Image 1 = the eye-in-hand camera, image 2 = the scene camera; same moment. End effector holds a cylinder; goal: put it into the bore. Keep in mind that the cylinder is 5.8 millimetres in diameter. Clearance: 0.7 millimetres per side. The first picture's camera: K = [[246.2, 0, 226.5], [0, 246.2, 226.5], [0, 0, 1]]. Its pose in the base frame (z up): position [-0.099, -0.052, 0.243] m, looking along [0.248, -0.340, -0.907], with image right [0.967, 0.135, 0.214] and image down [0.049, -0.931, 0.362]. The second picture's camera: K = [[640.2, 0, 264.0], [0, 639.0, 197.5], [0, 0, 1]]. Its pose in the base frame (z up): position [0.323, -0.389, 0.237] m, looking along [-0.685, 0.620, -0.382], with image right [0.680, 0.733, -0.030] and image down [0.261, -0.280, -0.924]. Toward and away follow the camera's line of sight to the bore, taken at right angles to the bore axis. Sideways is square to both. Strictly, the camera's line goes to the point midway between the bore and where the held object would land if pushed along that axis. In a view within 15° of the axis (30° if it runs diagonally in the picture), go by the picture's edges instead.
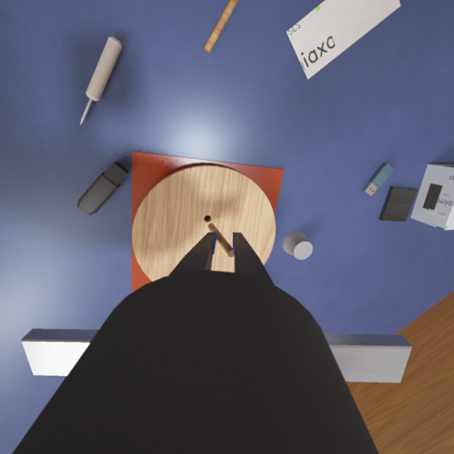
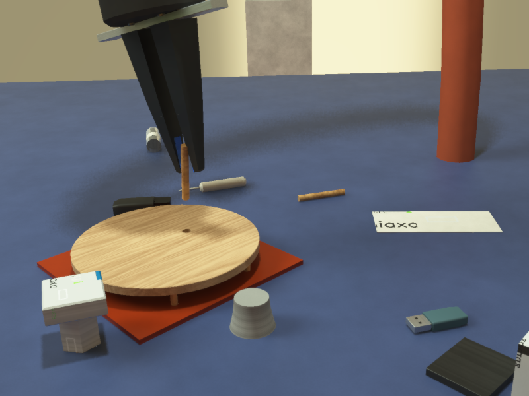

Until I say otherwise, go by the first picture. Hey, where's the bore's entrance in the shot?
(207, 218)
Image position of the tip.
(210, 226)
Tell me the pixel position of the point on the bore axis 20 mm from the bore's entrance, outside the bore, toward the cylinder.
(210, 226)
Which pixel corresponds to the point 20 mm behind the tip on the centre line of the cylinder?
(218, 236)
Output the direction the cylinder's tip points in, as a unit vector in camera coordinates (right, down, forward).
[-0.37, -0.42, 0.83]
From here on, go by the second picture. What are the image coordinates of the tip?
(185, 198)
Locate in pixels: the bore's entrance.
(186, 230)
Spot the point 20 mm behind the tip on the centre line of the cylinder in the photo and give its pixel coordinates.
(185, 176)
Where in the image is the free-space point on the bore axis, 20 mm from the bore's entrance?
(184, 207)
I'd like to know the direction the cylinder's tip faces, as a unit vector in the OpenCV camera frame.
[-0.05, 0.85, 0.53]
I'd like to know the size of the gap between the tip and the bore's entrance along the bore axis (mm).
26.5 mm
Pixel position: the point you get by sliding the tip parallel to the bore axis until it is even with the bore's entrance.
(188, 229)
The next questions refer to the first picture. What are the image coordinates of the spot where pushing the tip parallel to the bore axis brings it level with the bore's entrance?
(206, 216)
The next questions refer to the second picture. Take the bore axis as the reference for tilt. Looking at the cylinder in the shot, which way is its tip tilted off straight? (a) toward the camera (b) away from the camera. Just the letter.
b
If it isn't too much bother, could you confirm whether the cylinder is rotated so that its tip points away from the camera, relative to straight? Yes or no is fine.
Yes
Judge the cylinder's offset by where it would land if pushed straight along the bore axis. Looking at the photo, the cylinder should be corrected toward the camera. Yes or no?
Yes
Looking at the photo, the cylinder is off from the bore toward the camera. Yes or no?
No
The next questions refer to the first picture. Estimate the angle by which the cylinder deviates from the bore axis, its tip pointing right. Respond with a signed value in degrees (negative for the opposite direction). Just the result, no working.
-7
